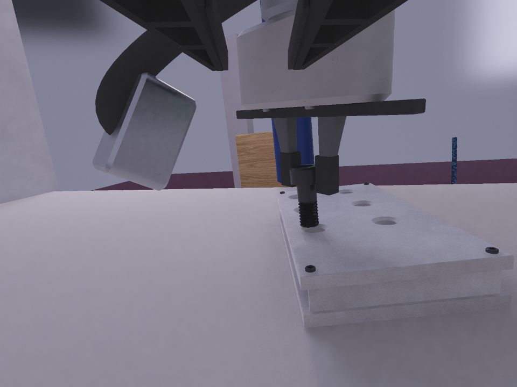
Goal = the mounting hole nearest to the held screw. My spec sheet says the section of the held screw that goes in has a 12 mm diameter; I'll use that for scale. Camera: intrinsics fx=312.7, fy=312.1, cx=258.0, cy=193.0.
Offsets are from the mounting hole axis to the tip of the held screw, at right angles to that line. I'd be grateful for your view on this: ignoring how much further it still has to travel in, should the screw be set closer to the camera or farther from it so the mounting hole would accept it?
farther

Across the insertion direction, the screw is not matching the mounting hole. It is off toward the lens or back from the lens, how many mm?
Toward the lens, 3 mm.

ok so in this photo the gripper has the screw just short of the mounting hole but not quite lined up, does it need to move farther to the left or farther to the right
farther to the right
